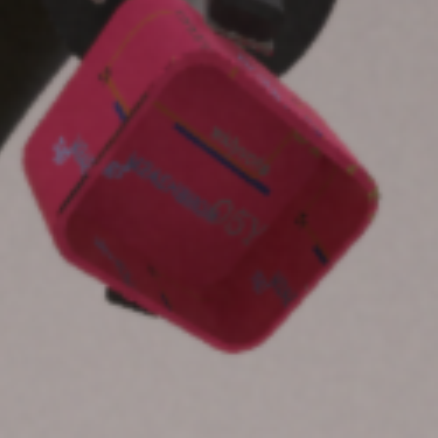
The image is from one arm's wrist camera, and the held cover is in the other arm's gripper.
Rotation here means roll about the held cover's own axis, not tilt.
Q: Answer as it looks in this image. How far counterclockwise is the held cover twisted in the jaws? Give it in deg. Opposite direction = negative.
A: -21
